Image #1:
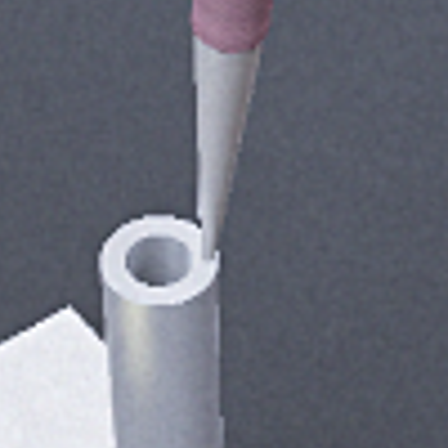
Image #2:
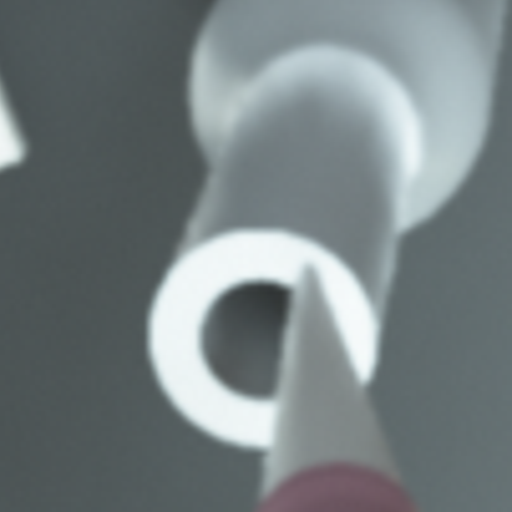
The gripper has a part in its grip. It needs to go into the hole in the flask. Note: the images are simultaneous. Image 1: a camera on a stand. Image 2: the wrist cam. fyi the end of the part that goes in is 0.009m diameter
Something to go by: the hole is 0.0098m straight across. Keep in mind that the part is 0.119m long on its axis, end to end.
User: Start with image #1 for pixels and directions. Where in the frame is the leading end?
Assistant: [208, 257]

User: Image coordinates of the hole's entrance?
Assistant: [159, 260]

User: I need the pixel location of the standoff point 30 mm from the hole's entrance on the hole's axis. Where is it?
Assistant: [151, 109]

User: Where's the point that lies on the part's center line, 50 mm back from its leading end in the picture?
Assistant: [230, 25]

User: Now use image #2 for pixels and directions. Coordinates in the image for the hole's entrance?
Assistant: [262, 340]

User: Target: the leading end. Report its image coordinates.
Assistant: [308, 273]

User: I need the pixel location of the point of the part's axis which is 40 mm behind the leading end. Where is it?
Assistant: [329, 475]

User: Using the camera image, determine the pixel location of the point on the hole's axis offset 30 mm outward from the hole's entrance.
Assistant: [210, 504]

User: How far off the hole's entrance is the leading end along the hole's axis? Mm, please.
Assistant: 2.7 mm

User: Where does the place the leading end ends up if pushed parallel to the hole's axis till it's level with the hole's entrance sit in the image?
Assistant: [312, 261]

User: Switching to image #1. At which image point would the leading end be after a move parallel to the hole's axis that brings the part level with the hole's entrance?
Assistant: [208, 270]

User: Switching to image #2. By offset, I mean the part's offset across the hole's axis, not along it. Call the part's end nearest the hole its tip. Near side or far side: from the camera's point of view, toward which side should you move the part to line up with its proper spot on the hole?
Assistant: Far side

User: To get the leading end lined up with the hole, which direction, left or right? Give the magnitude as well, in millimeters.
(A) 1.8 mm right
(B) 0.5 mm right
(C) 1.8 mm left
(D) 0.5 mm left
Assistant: C

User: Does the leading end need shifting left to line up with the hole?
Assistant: yes

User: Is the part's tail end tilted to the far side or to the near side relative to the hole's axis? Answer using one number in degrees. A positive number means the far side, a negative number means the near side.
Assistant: -4

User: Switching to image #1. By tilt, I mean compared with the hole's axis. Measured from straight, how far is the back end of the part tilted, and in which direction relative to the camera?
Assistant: 7°, toward the camera

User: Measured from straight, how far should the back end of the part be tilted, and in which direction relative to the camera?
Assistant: 7°, away from the camera

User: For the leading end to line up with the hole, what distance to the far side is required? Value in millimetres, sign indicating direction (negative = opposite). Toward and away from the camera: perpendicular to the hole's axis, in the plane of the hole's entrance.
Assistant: 2.0

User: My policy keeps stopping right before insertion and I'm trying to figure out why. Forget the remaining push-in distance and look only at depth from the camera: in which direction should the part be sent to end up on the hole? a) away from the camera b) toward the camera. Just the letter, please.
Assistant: a
